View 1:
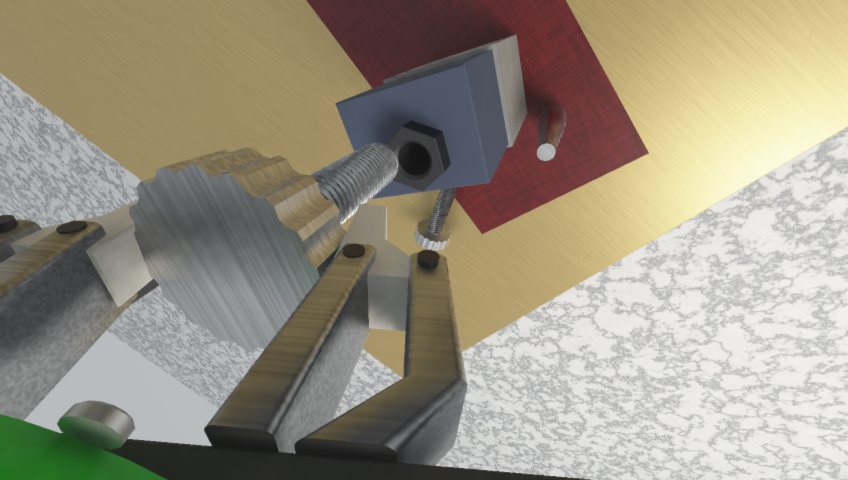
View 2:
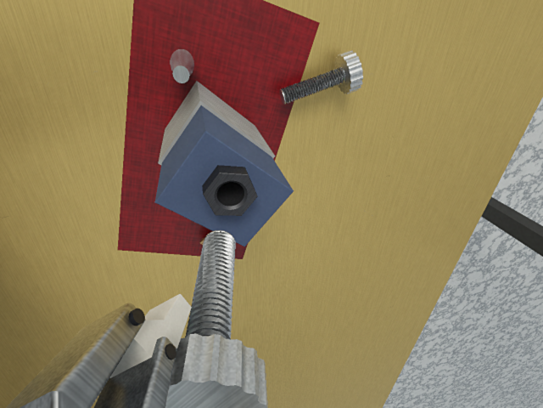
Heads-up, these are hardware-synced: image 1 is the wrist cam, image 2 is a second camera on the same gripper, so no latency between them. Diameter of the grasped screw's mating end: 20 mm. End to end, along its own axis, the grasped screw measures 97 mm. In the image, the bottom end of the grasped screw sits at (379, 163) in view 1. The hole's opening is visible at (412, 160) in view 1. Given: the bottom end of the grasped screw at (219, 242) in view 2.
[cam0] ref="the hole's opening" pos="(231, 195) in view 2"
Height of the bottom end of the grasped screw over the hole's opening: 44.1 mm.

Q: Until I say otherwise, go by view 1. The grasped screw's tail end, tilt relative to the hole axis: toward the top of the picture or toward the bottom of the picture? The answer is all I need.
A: Up
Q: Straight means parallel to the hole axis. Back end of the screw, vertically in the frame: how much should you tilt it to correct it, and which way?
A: 7.3°, down
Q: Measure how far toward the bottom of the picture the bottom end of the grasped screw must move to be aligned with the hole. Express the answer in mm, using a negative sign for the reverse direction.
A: 15.0
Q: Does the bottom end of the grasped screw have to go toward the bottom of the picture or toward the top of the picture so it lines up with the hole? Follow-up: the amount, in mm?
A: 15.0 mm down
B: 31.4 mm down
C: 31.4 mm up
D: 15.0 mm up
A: A
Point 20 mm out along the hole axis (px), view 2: (234, 209)
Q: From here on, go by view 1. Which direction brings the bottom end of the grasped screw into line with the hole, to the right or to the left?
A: Left
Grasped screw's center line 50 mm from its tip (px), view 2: (211, 306)
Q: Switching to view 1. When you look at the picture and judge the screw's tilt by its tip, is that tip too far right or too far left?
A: The tip is too far left.
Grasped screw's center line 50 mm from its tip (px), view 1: (327, 199)
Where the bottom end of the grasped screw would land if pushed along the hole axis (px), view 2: (214, 205)
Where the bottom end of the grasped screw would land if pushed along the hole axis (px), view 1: (413, 136)
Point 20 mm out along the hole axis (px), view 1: (399, 173)
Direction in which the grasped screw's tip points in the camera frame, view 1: [0.24, -0.45, 0.86]
